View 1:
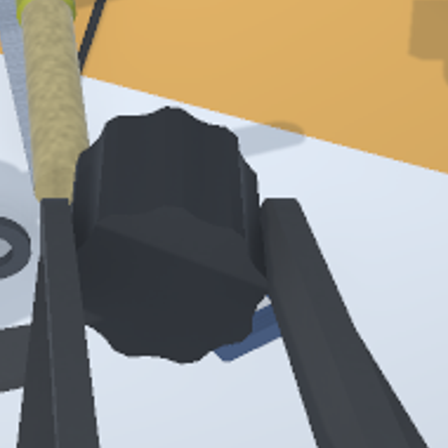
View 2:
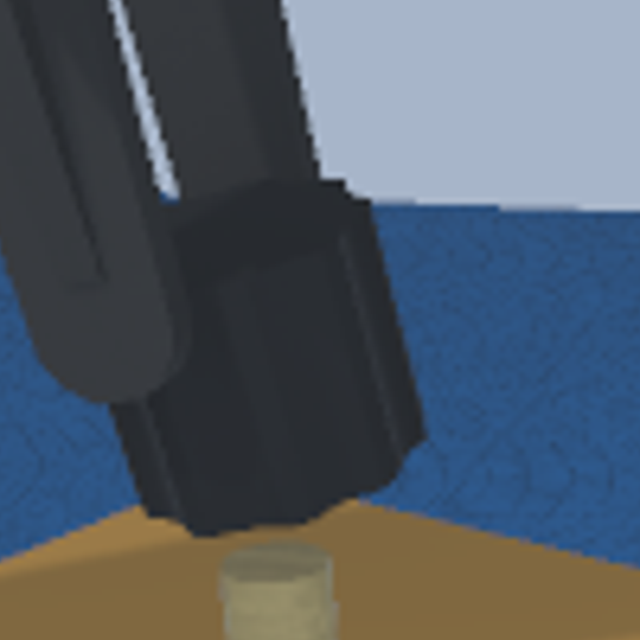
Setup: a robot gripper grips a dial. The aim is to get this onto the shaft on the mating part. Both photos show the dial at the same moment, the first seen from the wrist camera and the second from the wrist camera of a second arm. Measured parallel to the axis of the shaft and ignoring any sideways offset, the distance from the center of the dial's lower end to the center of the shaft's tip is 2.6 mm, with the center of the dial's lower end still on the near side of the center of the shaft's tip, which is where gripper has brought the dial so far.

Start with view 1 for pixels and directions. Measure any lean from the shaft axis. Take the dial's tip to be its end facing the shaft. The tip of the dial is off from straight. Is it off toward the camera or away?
away

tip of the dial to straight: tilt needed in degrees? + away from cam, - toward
-9°

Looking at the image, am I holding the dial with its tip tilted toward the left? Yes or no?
No

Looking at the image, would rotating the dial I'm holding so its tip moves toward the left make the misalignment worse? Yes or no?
No

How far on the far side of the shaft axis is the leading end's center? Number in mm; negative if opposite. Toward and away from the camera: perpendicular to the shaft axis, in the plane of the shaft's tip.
-2.0

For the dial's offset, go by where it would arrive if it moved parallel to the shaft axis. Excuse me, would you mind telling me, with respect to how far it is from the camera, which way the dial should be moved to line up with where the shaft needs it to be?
Farther from the camera

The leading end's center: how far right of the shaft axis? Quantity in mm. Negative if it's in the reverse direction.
11.7

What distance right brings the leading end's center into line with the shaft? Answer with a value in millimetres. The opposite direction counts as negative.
-11.7
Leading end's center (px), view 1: [165, 180]
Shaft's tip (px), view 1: [64, 190]
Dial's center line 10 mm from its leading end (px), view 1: [164, 238]
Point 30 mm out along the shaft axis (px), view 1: [88, 416]
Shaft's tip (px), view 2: [275, 561]
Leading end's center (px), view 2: [284, 464]
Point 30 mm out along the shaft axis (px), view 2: [235, 103]
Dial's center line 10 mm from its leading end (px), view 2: [247, 336]
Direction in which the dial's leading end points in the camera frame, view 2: [0.19, 0.87, 0.46]
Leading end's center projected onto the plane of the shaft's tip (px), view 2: [287, 498]
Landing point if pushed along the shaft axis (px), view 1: [161, 164]
